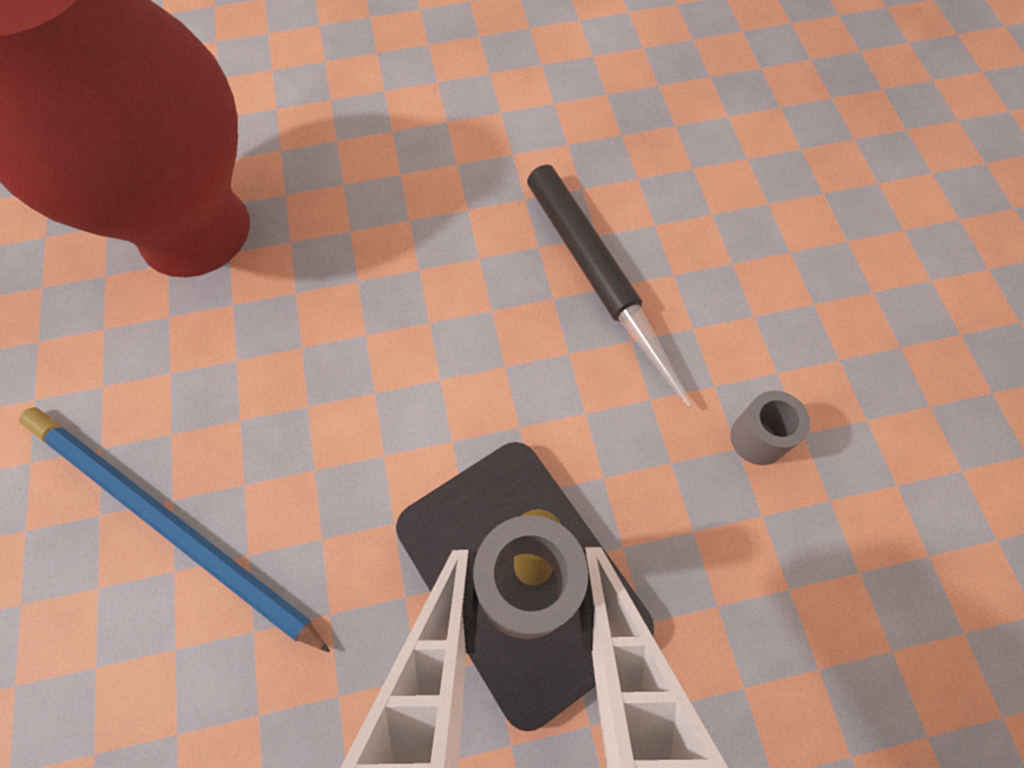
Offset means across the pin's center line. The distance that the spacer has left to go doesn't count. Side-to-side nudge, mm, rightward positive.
3.3 mm
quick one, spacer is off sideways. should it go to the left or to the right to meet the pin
to the right
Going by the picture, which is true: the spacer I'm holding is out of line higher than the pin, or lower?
lower
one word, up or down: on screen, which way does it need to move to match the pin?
up
